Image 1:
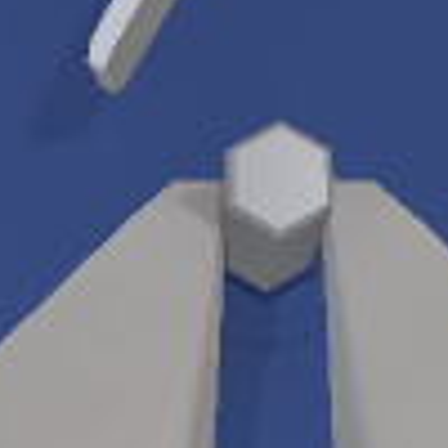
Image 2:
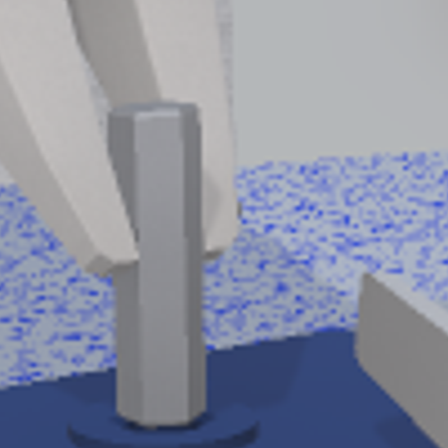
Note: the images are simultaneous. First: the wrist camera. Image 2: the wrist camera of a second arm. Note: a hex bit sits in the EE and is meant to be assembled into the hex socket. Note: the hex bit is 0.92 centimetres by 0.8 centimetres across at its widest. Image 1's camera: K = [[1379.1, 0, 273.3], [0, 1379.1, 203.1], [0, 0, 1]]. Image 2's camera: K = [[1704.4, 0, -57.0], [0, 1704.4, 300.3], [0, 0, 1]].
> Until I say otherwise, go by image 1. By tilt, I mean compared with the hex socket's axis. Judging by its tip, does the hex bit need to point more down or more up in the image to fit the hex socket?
up

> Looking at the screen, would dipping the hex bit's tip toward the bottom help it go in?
No
